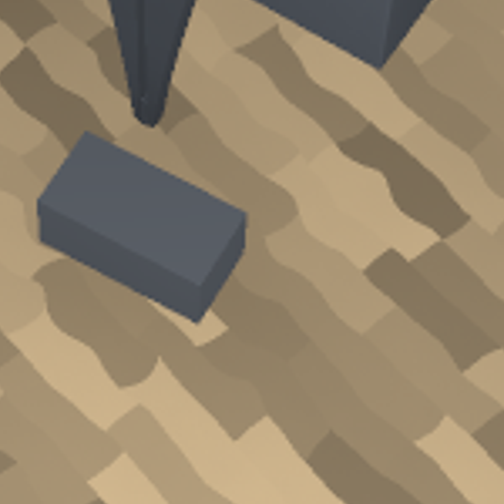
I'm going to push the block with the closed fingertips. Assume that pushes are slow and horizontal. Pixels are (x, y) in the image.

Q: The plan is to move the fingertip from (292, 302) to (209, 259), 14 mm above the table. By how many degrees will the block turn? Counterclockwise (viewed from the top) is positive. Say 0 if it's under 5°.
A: 0
